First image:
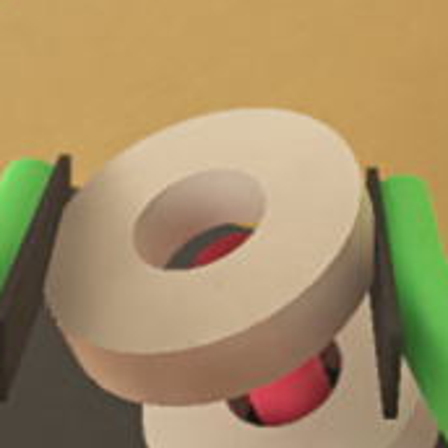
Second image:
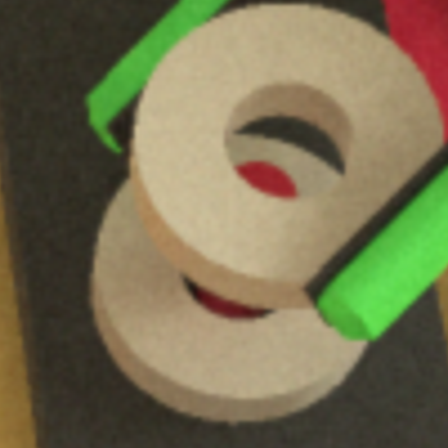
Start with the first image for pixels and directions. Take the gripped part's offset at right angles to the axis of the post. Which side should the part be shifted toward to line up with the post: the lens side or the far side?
the far side
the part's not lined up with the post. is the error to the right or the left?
to the left
